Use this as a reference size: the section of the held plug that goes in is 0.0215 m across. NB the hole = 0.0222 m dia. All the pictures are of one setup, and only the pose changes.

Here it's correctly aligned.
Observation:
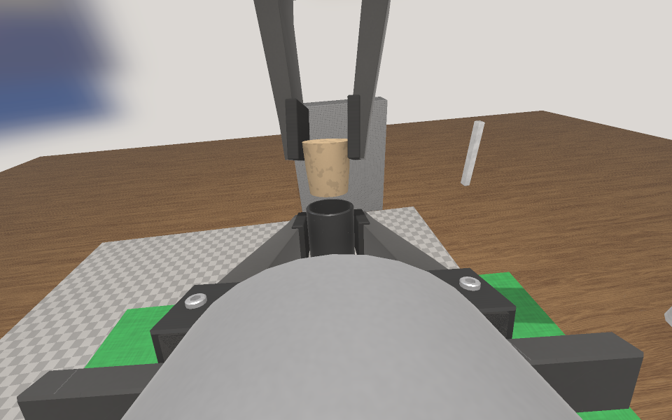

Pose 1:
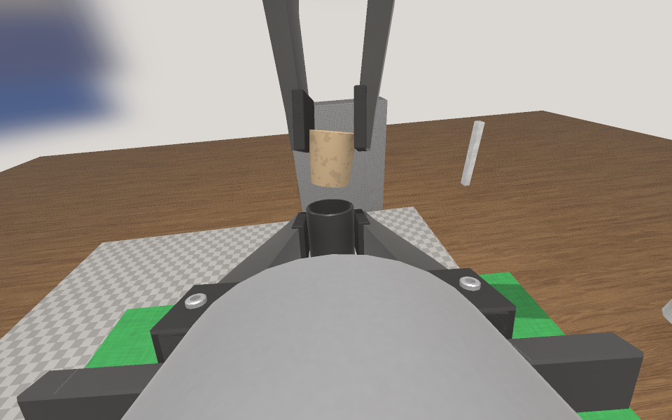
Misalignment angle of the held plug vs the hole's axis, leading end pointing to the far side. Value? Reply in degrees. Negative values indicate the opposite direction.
-1.2

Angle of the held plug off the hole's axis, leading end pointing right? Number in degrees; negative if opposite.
-7.0

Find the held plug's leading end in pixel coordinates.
(329, 182)

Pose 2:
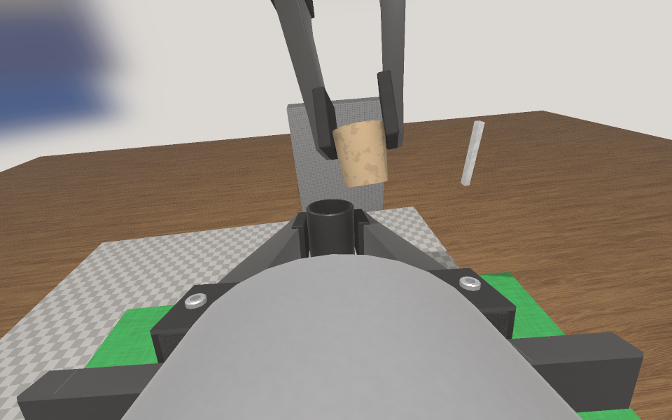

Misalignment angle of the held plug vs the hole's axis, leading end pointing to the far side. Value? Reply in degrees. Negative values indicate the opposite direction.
-13.6

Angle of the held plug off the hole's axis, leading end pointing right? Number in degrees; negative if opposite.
7.3

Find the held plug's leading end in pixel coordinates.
(366, 184)

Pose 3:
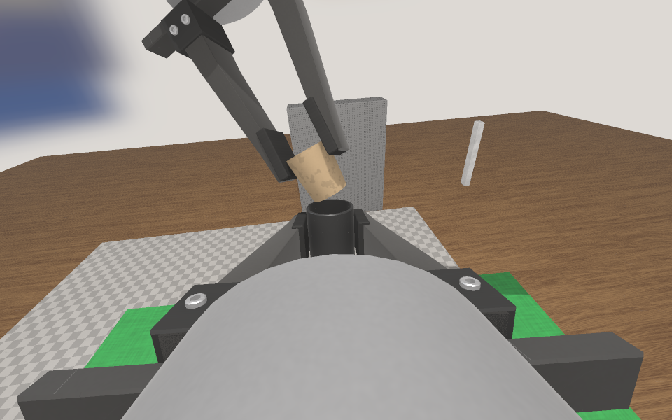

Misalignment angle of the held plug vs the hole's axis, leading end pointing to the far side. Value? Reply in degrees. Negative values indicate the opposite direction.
-5.4

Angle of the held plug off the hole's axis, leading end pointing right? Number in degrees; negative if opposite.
26.3

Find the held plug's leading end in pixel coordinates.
(330, 192)

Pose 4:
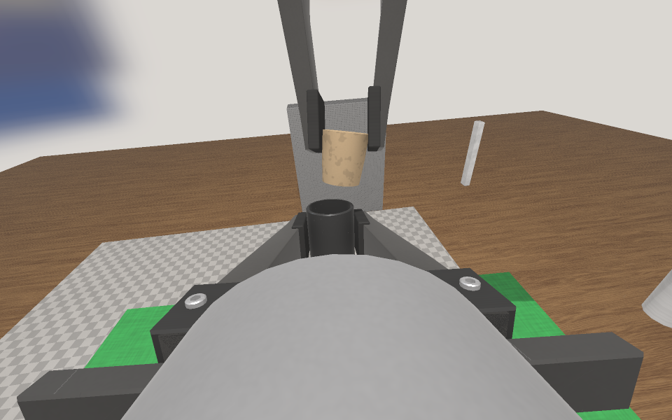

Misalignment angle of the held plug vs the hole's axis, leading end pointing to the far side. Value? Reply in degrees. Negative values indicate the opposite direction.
-1.3

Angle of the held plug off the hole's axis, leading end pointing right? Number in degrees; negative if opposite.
-8.0

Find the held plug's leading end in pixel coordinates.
(340, 181)

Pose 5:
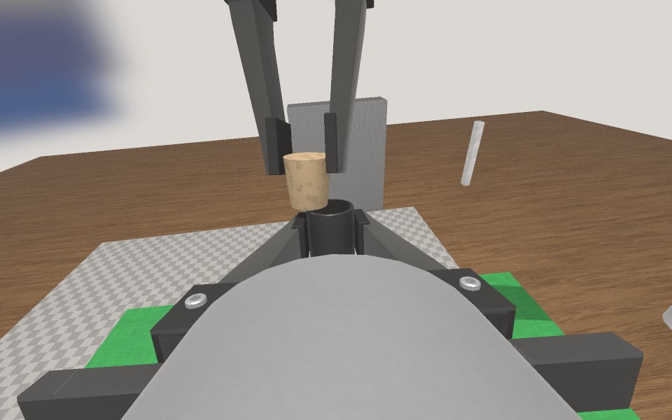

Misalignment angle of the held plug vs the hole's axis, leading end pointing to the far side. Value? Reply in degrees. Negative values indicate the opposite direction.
1.4

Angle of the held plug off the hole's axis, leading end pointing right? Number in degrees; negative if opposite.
-1.7

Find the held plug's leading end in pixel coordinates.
(309, 203)

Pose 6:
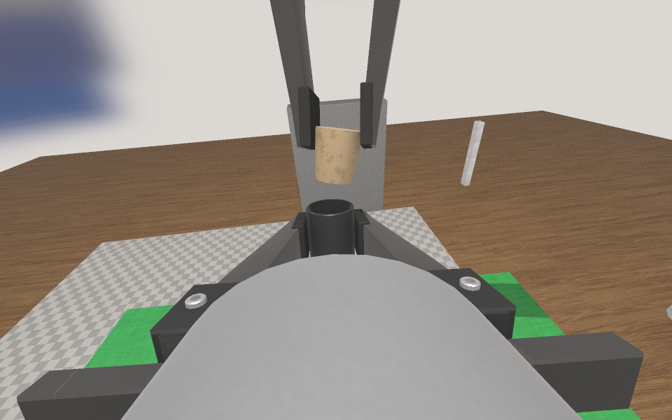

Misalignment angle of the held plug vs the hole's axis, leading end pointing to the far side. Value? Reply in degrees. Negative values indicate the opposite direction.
-0.4

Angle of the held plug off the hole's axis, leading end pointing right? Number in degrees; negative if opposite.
-8.5

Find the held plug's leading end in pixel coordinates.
(333, 179)

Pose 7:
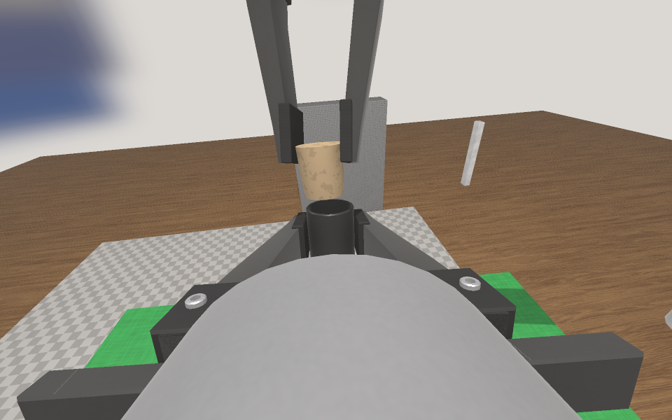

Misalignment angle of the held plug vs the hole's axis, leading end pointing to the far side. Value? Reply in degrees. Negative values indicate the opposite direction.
-0.5

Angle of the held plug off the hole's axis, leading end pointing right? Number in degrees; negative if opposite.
2.0

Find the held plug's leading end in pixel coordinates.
(324, 194)
